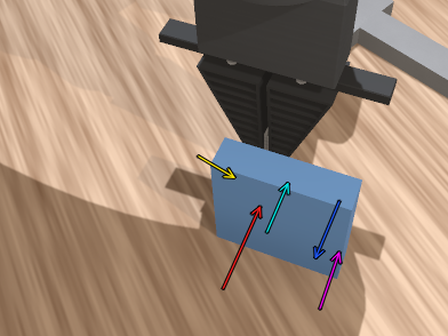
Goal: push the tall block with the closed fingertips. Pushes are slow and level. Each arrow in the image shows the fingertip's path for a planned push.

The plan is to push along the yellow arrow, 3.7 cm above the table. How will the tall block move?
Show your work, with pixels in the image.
The push goes from [198, 156] to [234, 177].
In the image, it goes mostly right.
The center of mass is at [283, 210].
The push's line passes through the center of mass.
Pushing right, through the center of mass, slides it with almost no turn.
Answer: It slides along with almost no turn.
